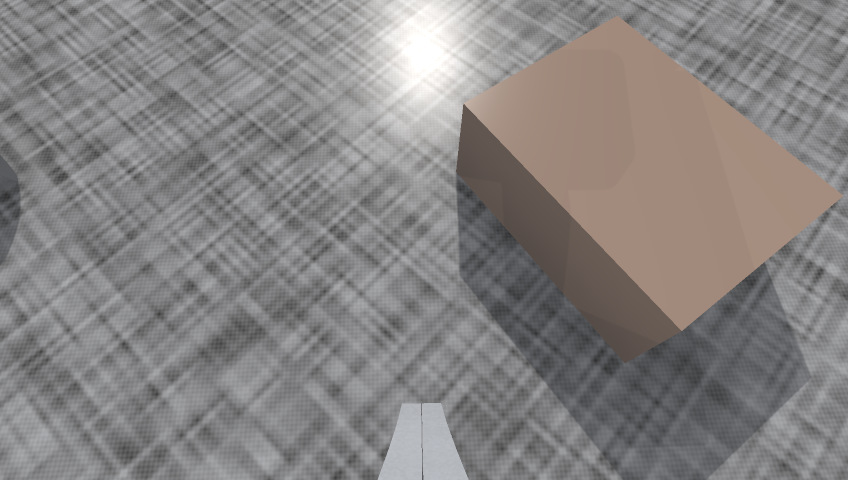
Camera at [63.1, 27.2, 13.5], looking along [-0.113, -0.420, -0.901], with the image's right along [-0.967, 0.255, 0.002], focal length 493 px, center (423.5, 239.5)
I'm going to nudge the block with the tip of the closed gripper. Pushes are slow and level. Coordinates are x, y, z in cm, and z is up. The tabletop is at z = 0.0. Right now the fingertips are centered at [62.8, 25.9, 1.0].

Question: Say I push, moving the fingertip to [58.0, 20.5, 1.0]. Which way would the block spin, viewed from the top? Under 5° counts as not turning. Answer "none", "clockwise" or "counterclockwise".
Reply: clockwise
